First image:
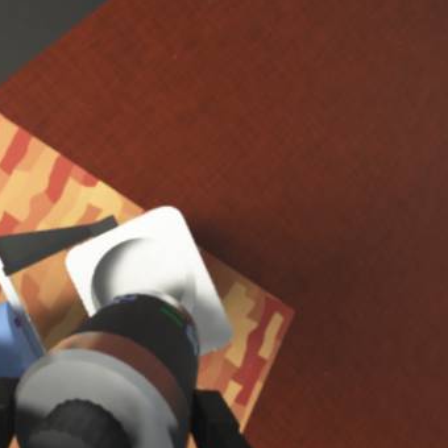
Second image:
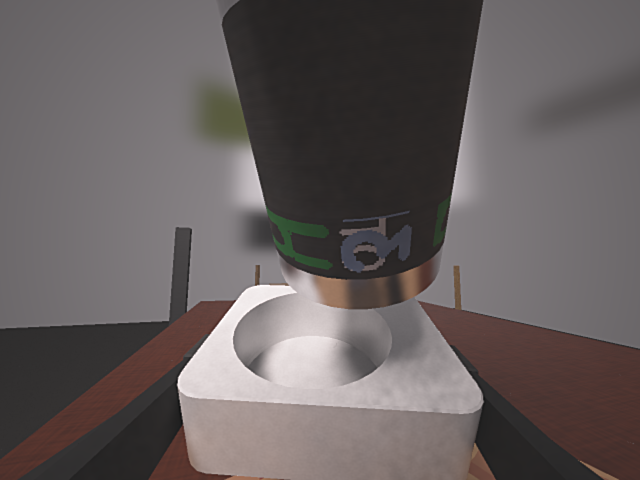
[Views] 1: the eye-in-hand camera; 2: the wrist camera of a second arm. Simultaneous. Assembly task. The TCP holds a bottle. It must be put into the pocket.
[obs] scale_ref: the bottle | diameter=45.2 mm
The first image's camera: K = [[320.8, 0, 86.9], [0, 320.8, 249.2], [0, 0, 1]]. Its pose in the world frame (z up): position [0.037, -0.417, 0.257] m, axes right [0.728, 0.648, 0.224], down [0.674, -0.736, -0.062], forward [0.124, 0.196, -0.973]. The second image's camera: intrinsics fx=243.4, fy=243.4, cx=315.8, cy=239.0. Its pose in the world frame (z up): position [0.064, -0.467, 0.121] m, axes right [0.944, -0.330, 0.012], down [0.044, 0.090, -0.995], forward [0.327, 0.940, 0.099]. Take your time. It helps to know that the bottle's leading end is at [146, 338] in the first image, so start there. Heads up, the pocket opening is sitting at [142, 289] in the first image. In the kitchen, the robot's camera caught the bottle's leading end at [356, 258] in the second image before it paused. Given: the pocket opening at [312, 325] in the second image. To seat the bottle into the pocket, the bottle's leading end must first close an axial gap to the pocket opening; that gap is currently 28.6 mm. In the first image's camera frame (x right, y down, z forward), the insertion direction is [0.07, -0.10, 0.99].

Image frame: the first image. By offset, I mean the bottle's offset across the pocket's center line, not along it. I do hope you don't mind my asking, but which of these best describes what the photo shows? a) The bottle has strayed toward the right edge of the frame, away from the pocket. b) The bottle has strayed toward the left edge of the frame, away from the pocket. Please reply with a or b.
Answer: b
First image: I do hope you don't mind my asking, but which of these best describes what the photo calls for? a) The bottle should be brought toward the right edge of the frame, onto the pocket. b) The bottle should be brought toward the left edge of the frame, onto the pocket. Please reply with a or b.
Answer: a
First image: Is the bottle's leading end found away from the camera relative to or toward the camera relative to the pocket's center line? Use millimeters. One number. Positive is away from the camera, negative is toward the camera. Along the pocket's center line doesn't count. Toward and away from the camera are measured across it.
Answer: 14.1
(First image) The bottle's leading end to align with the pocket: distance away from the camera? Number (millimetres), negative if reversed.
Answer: -14.1
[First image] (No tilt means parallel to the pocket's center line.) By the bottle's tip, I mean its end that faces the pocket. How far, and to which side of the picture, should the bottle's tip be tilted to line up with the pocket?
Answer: 17° to the left
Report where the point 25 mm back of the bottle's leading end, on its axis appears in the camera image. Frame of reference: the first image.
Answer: [132, 363]
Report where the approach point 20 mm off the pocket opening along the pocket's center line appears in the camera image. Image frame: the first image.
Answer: [147, 299]
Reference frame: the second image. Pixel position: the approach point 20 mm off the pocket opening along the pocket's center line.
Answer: [313, 274]
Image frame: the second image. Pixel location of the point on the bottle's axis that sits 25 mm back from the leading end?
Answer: [352, 176]
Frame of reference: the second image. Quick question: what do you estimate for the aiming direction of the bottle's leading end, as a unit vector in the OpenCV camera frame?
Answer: [0.12, 0.86, 0.50]
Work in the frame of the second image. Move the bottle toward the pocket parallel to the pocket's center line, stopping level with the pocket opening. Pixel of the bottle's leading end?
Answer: [351, 340]
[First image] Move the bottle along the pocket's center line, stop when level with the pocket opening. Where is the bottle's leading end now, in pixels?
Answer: [140, 318]
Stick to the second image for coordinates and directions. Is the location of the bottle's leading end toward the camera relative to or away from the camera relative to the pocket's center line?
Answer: Toward
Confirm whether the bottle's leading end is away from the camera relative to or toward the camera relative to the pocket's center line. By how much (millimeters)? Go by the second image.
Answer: 7.1 mm toward
